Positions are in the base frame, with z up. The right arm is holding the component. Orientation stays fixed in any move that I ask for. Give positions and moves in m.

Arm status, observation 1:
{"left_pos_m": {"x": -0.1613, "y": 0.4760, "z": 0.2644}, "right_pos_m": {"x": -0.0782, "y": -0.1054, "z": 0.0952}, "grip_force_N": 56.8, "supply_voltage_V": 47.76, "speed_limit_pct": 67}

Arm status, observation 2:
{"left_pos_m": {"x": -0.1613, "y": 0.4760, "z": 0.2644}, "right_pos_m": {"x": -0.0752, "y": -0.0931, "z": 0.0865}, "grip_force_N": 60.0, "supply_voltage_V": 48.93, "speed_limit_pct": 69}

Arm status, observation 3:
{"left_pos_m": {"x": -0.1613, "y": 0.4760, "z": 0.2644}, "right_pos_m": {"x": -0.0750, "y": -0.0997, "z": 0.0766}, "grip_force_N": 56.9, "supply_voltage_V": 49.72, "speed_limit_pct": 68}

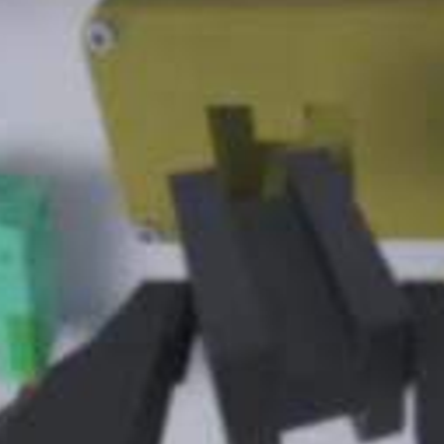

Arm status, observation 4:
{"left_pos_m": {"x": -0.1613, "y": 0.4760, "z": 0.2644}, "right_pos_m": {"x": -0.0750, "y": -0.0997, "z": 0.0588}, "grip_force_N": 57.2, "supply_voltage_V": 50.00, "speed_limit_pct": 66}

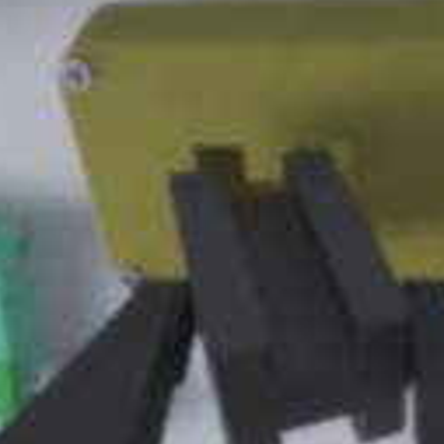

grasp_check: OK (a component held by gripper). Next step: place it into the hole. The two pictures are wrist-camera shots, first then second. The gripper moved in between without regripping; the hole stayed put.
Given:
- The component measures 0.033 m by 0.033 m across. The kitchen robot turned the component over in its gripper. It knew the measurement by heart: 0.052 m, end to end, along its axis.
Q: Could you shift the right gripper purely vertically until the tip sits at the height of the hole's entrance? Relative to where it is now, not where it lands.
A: {"x": 0.0000, "y": 0.0000, "z": -0.0118}

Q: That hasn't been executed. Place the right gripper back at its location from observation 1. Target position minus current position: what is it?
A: {"x": -0.0032, "y": -0.0057, "z": 0.0364}

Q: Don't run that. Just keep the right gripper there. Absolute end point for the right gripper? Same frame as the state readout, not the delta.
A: {"x": -0.0750, "y": -0.0997, "z": 0.0588}

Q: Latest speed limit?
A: 66%
